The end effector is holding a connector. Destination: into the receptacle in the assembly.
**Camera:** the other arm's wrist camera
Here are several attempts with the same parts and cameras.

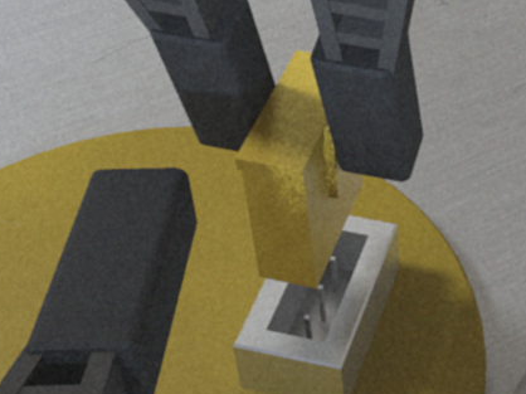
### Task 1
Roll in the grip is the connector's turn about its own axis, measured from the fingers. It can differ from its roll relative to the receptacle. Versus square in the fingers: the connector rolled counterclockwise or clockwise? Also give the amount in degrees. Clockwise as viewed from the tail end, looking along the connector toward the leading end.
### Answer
0.0°

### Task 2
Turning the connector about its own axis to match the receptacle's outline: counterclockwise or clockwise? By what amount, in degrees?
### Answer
0.0°

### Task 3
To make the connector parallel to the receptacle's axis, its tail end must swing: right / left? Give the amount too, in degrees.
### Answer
Right, 0.1°

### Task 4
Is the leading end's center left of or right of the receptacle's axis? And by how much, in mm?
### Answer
Left, 0.1 mm

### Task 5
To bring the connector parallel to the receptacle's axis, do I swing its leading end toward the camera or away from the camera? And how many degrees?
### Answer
0.0°
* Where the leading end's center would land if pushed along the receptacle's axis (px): [318, 282]

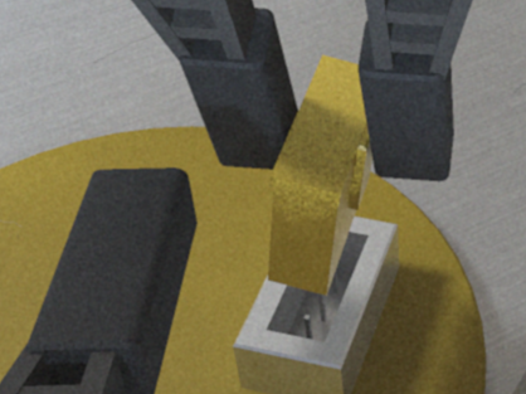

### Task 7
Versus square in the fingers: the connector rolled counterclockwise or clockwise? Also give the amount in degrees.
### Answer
Clockwise, 6.6°

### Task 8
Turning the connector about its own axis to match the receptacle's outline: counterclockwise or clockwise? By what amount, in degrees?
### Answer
Clockwise, 2.7°

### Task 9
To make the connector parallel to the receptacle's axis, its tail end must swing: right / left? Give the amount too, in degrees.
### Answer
Left, 7.2°

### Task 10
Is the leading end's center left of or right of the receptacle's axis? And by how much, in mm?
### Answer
Right, 0.7 mm

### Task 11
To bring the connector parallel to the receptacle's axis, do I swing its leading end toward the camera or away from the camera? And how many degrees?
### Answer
Toward, 6.9°
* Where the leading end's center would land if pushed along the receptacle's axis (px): [324, 288]

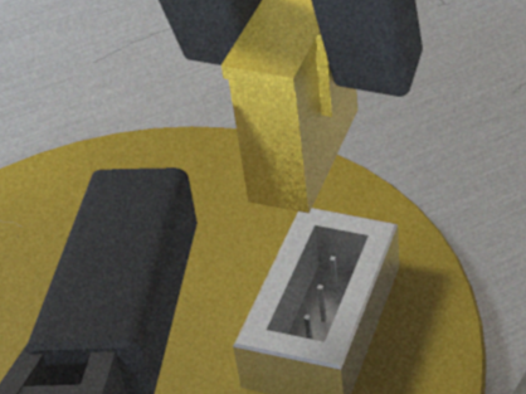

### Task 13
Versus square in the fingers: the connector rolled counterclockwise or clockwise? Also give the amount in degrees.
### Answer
0.0°

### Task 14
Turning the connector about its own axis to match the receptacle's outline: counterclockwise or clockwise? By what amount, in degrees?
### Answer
0.0°

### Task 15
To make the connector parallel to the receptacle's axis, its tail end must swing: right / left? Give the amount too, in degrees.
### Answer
0.0°

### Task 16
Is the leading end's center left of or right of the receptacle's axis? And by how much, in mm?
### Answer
0.0 mm

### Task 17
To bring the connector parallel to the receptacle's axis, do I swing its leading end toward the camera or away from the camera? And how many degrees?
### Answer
0.0°
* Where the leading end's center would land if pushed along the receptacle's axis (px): [319, 280]

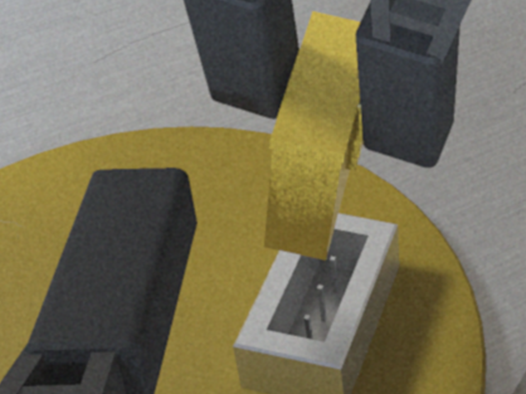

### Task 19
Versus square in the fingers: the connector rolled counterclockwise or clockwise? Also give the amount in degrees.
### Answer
Counterclockwise, 10.0°

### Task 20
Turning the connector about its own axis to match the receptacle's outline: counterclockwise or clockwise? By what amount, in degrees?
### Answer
Clockwise, 6.7°

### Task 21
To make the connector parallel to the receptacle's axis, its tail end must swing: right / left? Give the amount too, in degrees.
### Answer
Left, 8.2°

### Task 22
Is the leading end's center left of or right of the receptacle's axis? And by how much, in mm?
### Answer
Right, 0.3 mm

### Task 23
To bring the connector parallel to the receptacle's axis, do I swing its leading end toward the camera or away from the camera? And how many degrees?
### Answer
Toward, 8.2°
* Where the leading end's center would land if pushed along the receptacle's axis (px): [322, 290]

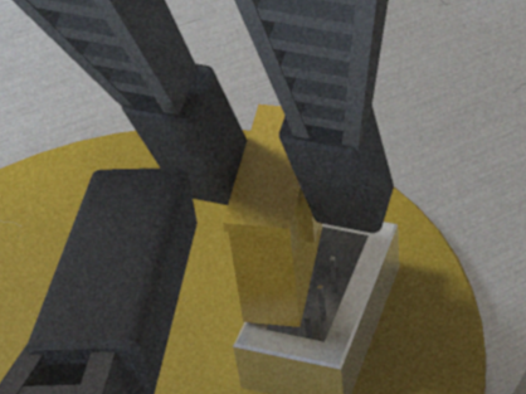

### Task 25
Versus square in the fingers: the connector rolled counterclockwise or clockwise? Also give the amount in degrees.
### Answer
Counterclockwise, 9.0°

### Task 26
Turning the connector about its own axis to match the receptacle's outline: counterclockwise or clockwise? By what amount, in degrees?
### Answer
Clockwise, 9.1°

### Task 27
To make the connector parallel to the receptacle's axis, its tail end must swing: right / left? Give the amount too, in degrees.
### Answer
Left, 0.9°

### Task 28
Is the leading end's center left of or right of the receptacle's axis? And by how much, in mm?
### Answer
Left, 4.9 mm

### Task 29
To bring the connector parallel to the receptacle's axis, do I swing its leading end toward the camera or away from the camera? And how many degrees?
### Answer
Toward, 3.5°
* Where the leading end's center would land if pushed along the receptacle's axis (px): [285, 272]

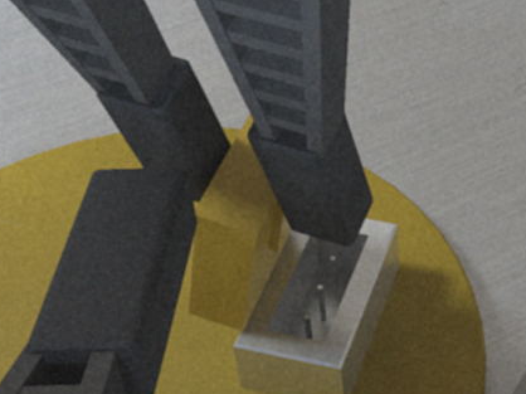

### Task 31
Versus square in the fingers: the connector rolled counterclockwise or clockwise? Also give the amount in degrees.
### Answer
Counterclockwise, 7.1°

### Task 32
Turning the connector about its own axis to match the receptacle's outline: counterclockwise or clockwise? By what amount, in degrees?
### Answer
Clockwise, 0.1°

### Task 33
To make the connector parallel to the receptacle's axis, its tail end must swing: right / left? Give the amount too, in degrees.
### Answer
Left, 10.3°

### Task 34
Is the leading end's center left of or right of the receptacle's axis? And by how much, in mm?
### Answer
Left, 11.3 mm

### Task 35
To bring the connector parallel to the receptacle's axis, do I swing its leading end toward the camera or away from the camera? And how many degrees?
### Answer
Toward, 5.7°
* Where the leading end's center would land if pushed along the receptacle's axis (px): [243, 274]

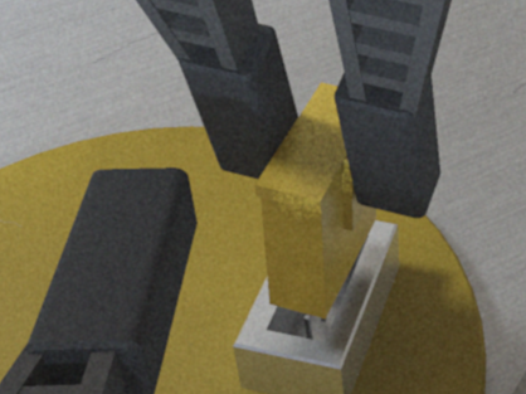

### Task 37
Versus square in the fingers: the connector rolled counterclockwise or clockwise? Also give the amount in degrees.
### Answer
0.0°

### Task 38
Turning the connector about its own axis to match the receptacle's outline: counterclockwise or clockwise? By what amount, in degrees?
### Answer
Counterclockwise, 2.8°

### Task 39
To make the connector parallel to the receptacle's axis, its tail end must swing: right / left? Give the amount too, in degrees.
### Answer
Left, 2.5°

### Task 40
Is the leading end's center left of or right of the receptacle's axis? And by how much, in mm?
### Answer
Right, 1.2 mm

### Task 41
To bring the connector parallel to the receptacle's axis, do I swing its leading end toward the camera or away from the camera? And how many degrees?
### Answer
Away, 1.6°
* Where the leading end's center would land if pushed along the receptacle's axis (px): [328, 292]

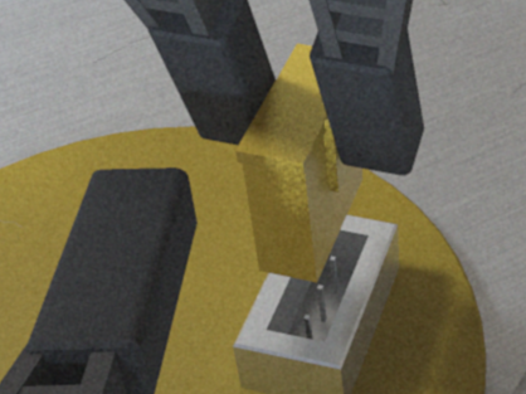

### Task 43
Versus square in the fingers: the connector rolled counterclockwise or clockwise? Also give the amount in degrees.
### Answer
0.0°

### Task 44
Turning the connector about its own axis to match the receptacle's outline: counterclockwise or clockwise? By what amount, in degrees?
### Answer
0.0°

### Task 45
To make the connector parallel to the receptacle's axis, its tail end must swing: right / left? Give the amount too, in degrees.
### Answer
Left, 0.1°

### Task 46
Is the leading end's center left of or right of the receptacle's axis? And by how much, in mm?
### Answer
0.0 mm

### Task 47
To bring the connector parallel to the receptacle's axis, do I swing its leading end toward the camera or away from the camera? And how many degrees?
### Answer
Away, 0.1°
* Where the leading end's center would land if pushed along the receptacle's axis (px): [319, 281]
